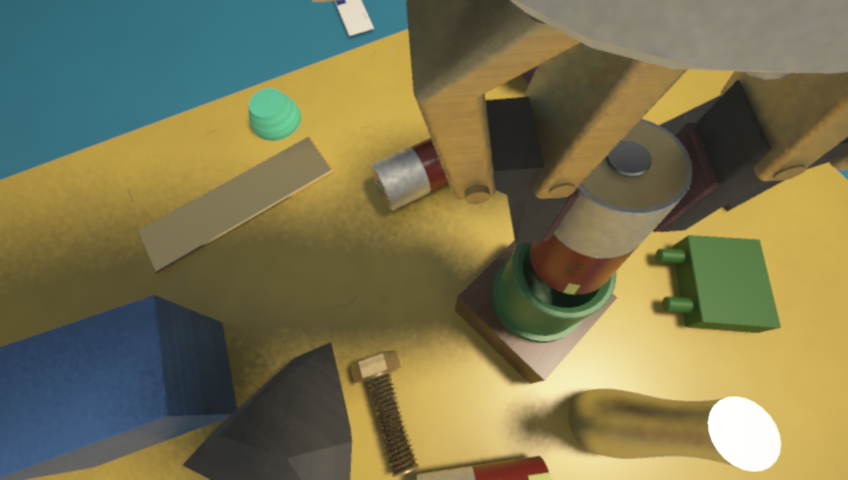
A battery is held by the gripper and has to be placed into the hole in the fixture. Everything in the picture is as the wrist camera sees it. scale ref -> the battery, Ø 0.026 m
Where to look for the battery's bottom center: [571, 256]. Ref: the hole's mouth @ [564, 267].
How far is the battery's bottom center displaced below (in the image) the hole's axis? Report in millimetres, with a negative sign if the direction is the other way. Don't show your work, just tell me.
-1.9
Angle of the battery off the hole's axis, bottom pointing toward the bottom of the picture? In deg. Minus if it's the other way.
4.2
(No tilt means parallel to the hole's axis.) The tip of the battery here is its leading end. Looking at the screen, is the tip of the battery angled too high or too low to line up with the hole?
Too low
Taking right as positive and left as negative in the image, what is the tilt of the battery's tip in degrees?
3.2°
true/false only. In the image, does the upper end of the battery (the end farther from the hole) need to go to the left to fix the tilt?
false
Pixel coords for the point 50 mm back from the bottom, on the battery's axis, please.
[627, 160]
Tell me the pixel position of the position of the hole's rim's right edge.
[604, 267]
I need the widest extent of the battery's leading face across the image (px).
86 px
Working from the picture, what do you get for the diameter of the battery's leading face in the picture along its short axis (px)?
71 px
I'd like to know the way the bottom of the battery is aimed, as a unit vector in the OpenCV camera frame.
[0.10, 0.44, 0.89]
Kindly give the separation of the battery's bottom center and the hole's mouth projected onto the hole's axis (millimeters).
5.8 mm
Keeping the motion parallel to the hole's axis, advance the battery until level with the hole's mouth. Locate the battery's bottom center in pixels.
[565, 262]
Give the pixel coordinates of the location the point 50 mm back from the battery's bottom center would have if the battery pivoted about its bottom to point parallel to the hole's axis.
[644, 174]
